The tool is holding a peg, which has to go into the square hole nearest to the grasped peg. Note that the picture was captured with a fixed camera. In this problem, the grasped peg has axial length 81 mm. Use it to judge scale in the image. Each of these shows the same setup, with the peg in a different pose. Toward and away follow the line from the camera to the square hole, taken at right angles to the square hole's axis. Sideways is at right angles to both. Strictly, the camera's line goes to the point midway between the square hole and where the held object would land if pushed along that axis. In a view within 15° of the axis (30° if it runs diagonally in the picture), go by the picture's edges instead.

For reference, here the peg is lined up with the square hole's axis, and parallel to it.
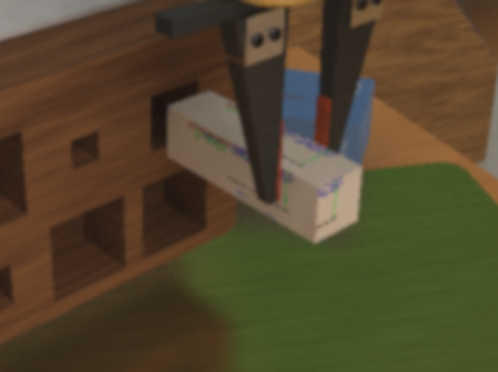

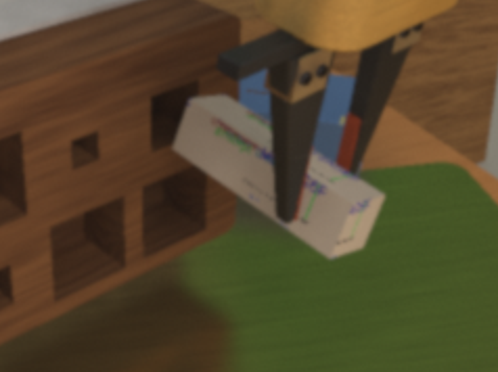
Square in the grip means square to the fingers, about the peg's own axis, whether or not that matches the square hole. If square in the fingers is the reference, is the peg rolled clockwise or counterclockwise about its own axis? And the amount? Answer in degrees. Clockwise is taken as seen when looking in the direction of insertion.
clockwise, 16°

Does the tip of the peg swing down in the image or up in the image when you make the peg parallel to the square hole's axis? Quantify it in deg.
down, 4°
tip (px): (199, 121)
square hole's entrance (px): (175, 115)
